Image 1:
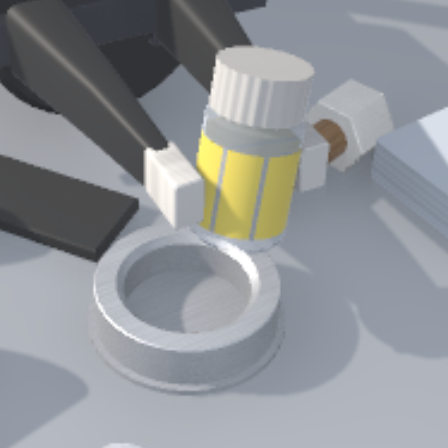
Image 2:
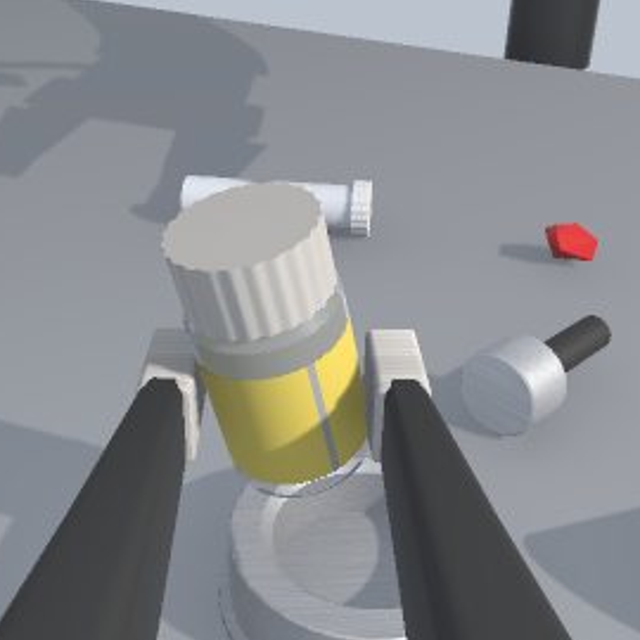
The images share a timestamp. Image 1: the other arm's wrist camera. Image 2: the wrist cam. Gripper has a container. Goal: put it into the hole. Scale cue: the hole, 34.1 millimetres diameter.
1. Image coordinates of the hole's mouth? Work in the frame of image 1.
(187, 281)
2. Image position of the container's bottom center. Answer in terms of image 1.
(234, 234)
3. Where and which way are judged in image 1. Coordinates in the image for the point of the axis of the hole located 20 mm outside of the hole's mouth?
(189, 224)
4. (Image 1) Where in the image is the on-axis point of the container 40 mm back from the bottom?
(260, 89)
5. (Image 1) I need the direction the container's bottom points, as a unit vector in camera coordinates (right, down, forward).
[-0.15, 0.87, 0.46]
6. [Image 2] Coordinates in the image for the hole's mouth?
(366, 524)
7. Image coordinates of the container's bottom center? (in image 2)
(303, 447)
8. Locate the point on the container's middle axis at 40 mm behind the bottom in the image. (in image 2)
(251, 261)
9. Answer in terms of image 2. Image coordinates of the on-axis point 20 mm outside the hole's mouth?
(372, 433)
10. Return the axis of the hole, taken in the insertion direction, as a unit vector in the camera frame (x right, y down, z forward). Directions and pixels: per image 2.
[-0.02, 0.91, 0.41]
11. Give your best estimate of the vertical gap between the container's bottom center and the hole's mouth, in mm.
15 mm
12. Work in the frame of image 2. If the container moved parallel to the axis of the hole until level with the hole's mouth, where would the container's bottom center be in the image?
(302, 513)
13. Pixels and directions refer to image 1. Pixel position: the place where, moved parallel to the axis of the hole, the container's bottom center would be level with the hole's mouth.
(231, 275)
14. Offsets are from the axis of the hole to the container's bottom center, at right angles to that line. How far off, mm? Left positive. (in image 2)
12 mm
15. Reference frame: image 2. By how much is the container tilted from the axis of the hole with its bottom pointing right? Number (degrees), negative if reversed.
+12
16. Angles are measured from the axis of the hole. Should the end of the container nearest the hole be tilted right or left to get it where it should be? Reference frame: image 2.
left
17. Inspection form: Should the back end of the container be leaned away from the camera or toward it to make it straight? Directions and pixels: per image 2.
The back end should be leaned 11° away from the camera.
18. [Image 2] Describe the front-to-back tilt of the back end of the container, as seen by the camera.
Leaning toward the camera
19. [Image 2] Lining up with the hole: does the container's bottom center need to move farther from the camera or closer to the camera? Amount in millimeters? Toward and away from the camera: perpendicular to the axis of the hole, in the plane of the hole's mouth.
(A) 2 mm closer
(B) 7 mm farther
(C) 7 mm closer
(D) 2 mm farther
A
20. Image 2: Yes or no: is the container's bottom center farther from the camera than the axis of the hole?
Yes
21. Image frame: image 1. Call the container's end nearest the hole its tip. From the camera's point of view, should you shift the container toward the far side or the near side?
The near side
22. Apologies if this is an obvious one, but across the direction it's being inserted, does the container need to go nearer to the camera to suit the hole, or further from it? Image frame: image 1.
nearer
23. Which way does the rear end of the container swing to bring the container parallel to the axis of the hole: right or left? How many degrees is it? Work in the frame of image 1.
Left, 6 degrees
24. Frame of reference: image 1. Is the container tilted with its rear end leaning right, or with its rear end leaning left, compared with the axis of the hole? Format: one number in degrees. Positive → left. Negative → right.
-6
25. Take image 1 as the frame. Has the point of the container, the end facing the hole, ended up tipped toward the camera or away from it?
Toward the camera
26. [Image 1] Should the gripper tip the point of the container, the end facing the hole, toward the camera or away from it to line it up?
Away from it
